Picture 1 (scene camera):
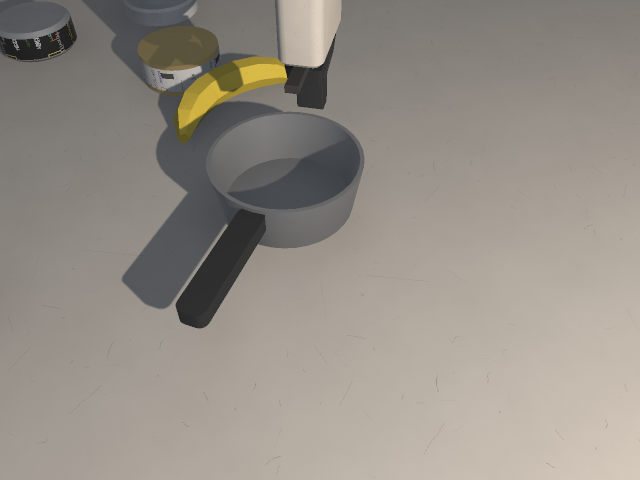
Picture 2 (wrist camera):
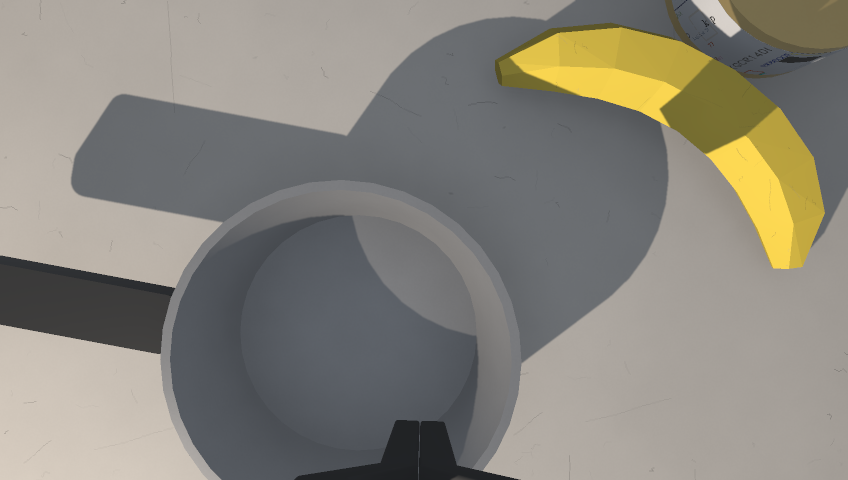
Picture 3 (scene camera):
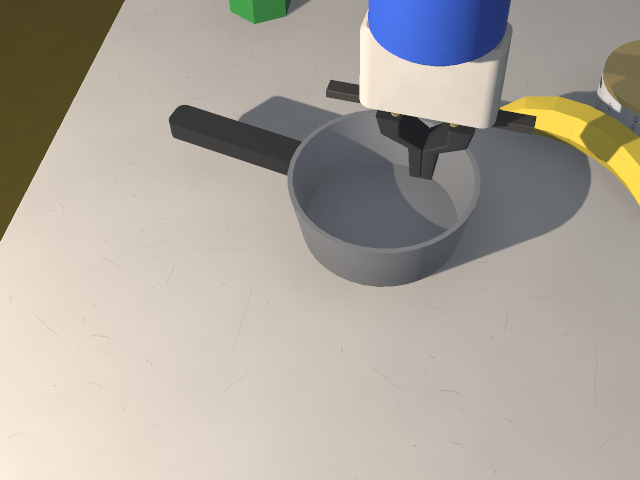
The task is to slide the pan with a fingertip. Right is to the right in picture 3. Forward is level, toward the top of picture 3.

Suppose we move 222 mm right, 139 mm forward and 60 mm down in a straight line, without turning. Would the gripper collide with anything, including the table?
Yes
